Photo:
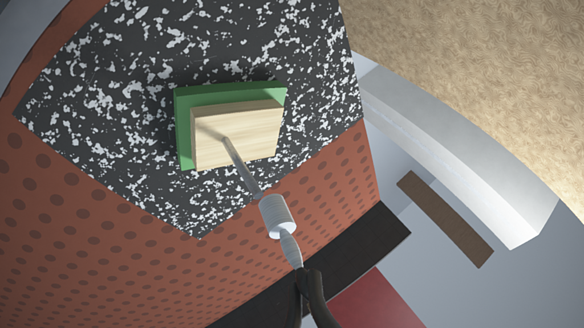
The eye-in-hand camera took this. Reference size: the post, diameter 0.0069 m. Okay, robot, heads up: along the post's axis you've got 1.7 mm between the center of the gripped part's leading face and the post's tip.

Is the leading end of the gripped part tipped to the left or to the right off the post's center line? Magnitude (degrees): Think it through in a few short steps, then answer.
Leading end at (270, 202)
50 mm back along its center line: (298, 266)
If it were straight, that would be at (311, 261)
The difference has a component of 13.4 px to the left
At about 1.73 px/mm, that's 13.4 / 1.73 = 7.7 mm
Its tail end leans asin(7.7 / 50) = 9° that way, so its leading end points to the right
So: 9° right
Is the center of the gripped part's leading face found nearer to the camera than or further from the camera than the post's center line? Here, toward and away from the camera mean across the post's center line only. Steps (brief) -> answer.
Leading end at (270, 202), post at (258, 195)
Gap along the axis ≈ 1.7 mm
Pushed straight on, it lands at (269, 200)
Its miss has a component of 9.8 px further from the camera
Scale that way ≈ 0.86 px/mm
Offset = 9.8 / 0.86 = 11.4 mm
So: Further
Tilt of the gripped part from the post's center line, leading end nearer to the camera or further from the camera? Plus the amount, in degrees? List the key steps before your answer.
Leading end at (270, 202)
50 mm back along its center line: (298, 266)
If it were straight, that would be at (311, 261)
The difference has a component of 1.4 px nearer to the camera
At about 0.52 px/mm, that's 1.4 / 0.52 = 2.7 mm
Its tail end leans asin(2.7 / 50) = 3° that way, so its leading end points further from the camera
So: 3° further
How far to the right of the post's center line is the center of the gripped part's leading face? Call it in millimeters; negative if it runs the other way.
4.4
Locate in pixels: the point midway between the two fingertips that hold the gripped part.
(304, 277)
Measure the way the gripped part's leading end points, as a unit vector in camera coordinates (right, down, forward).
[-0.36, -0.65, 0.67]
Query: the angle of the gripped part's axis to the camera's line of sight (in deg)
54
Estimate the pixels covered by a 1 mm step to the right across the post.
1.5
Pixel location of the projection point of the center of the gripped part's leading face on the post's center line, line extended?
(260, 197)
